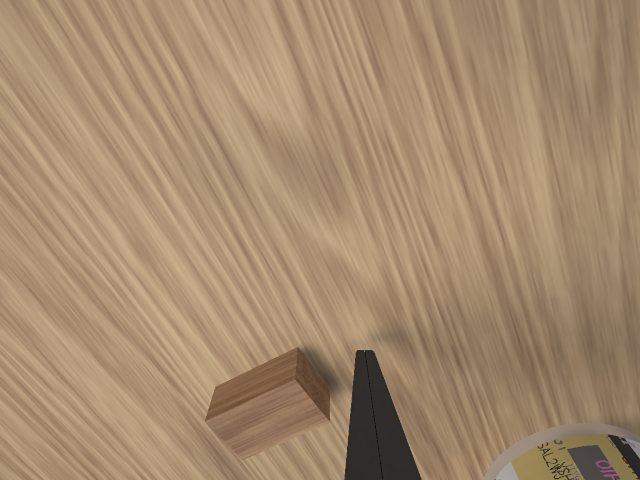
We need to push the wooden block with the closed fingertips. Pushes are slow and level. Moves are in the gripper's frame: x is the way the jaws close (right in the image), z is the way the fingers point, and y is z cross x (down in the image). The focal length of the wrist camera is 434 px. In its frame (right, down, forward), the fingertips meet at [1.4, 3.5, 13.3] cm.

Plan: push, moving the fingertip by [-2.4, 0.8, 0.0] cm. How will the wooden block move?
It slides, and turns counterclockwise by about 15° (seen from above).

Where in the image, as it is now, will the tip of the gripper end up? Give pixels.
[288, 375]

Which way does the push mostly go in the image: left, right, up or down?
left

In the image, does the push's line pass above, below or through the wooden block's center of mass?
Above it

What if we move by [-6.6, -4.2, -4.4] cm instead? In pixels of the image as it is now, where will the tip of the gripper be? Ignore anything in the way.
[10, 341]

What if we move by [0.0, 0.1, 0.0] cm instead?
[365, 356]
